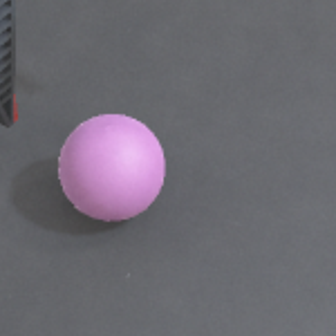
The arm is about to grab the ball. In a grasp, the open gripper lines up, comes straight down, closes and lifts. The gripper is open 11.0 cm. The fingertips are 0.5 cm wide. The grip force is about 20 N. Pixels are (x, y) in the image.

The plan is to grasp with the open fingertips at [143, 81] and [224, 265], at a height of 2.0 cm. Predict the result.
The fingers miss it, and close on air.
